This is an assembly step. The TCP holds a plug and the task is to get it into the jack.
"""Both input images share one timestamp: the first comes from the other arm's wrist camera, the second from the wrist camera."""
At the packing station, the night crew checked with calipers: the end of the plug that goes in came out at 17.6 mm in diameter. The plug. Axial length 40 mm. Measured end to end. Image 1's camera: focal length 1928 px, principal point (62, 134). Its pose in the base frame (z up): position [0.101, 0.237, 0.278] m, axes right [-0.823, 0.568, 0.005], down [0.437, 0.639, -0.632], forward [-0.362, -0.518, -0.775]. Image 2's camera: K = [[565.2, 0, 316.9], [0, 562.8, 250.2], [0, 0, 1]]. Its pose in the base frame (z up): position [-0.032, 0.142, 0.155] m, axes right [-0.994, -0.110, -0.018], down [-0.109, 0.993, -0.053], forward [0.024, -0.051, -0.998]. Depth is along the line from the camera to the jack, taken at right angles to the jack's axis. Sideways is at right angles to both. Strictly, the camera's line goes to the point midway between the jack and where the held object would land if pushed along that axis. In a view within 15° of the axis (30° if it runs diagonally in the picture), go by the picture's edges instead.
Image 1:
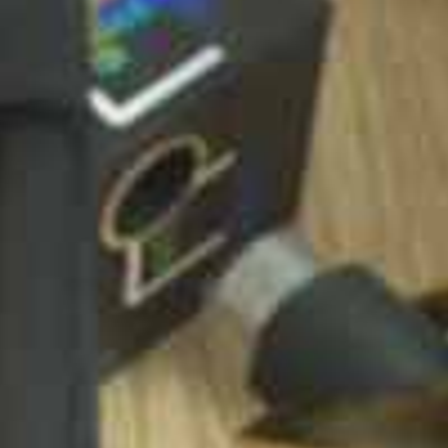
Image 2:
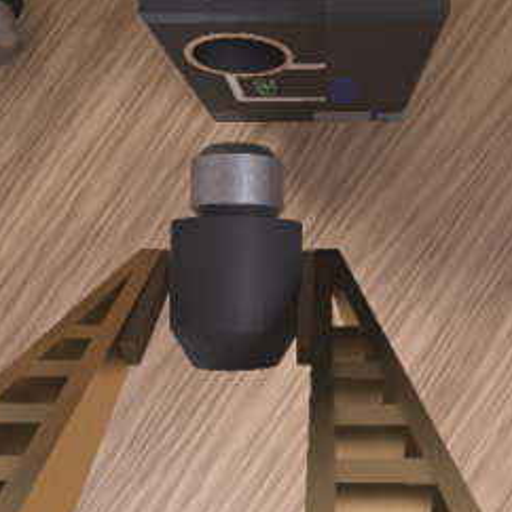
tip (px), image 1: (238, 268)
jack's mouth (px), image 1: (154, 192)
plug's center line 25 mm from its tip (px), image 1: (364, 380)
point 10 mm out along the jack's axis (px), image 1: (200, 233)
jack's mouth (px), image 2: (239, 56)
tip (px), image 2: (238, 150)
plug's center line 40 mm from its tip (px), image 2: (236, 362)
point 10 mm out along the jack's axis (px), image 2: (239, 108)
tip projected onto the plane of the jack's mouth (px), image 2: (238, 56)
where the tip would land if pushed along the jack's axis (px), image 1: (154, 193)
